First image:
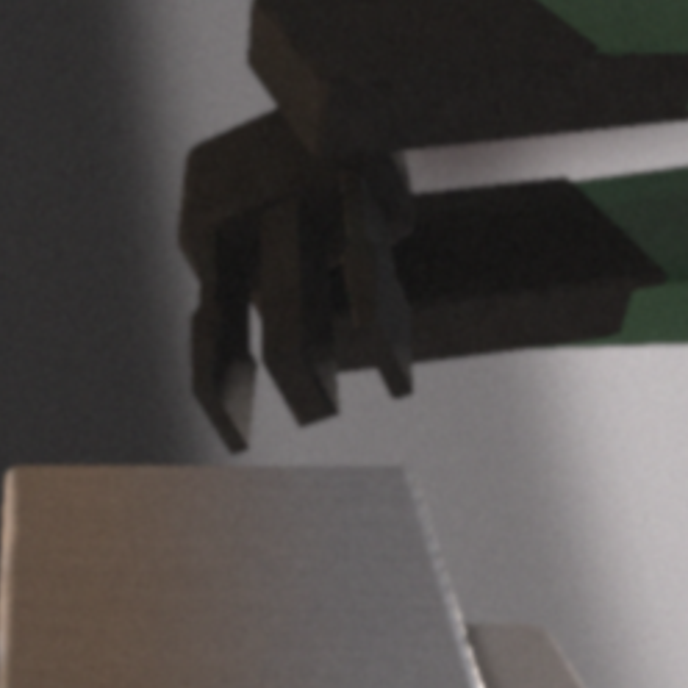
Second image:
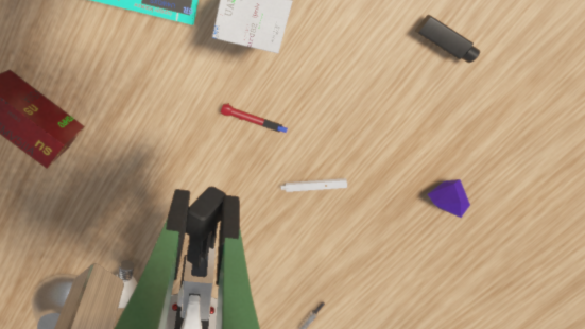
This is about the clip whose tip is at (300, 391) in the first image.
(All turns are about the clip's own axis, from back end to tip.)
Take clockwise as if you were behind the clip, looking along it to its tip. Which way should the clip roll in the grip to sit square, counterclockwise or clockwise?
counterclockwise

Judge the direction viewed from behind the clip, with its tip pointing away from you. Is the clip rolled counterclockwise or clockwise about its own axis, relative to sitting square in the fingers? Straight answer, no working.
clockwise

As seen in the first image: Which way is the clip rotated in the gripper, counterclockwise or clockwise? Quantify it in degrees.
29° counterclockwise

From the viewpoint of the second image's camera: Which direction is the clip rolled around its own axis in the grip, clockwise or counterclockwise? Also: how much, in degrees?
29° clockwise

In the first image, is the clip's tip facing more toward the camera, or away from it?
toward
